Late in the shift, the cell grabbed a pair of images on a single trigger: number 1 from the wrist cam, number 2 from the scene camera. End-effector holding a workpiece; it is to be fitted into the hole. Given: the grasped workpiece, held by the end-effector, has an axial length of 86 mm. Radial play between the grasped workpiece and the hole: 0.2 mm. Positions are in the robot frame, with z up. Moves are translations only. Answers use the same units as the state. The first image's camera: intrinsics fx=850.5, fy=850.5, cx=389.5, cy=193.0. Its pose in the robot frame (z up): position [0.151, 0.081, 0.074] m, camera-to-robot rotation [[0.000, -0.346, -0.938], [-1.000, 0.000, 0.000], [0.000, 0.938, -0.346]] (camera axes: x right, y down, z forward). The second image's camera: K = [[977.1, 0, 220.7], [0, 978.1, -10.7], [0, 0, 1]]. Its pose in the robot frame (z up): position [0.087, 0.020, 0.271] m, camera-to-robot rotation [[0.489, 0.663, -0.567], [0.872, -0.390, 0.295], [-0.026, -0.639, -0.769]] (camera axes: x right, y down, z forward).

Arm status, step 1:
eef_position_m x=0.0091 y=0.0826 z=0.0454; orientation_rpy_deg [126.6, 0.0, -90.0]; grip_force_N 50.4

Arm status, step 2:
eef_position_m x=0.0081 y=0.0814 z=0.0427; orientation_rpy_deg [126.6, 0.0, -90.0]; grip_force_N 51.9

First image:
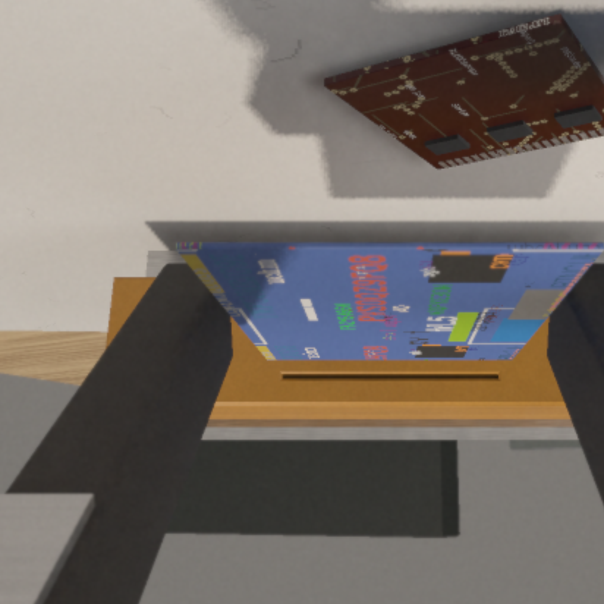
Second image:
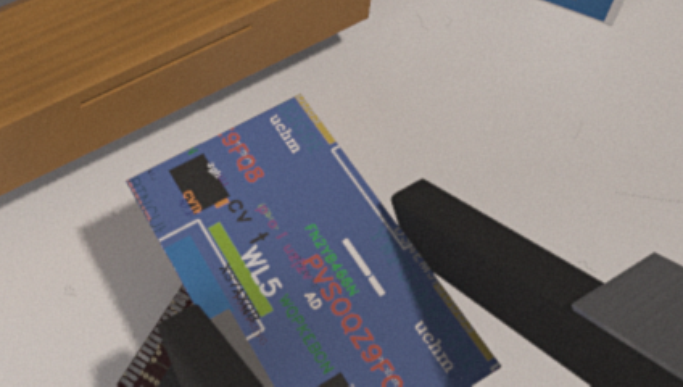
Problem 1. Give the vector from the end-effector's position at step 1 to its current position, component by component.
x=-0.0010 y=-0.0012 z=-0.0027
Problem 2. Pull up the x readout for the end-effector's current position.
0.0081 m
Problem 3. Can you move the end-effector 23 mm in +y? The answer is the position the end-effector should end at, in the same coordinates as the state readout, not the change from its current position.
x=0.0081 y=0.1044 z=0.0427
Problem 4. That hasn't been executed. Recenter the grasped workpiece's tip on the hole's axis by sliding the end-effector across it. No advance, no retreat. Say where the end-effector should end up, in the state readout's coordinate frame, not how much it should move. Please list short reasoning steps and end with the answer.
Now at x=0.0081 y=0.0814 z=0.0427
Move by x=0.0000 y=-0.0001 z=0.0001
x: 0.0081 + 0.0000 = 0.0081
y: 0.0814 - 0.0001 = 0.0813
z: 0.0427 + 0.0001 = 0.0428
Answer: x=0.0081 y=0.0813 z=0.0428
